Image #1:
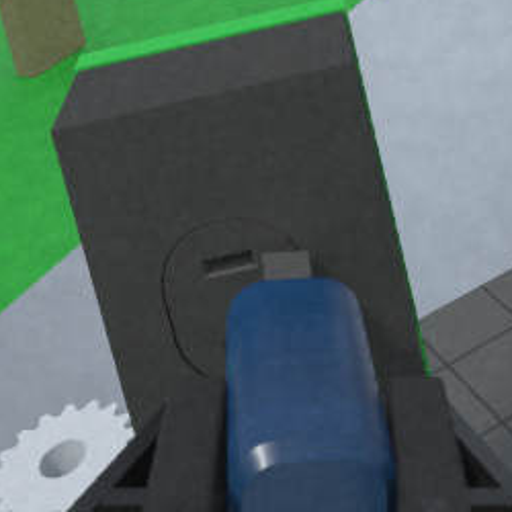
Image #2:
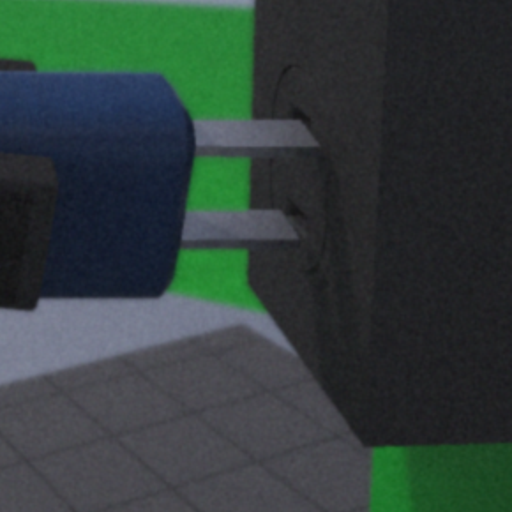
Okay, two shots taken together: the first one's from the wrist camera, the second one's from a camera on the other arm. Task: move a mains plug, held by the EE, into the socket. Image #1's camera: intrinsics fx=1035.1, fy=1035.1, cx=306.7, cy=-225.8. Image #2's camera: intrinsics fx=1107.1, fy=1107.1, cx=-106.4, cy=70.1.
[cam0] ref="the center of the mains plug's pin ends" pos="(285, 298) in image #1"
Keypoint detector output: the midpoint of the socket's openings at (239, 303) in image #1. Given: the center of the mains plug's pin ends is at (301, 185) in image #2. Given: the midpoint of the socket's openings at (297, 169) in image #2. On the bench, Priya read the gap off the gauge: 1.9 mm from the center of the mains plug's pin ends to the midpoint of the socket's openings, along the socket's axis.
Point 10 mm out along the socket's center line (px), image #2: (217, 172)
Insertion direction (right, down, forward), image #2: [1.00, -0.04, -0.03]

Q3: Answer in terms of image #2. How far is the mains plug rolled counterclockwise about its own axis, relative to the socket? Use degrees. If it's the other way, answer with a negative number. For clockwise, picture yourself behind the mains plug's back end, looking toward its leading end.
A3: -13

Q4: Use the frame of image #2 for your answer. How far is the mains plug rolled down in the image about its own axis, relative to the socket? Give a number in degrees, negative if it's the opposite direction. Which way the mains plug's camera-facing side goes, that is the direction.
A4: 13

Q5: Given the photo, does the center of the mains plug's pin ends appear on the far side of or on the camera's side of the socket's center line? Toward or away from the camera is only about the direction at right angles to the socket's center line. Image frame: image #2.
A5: Camera's side
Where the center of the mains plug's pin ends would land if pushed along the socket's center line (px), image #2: (317, 184)
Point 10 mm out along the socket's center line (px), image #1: (237, 350)

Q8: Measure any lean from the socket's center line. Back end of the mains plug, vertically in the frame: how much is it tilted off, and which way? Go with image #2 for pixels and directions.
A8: 2°, up
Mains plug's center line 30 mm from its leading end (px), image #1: (301, 446)

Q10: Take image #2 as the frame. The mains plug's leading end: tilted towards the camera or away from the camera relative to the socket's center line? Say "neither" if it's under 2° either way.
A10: Away

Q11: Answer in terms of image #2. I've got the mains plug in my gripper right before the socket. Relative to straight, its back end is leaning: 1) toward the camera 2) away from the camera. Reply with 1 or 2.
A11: 1
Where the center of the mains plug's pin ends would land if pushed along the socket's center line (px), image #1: (285, 290)

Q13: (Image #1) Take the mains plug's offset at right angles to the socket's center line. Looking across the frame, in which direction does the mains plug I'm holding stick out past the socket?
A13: To the right.

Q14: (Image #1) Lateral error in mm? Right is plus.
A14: 6.6 mm
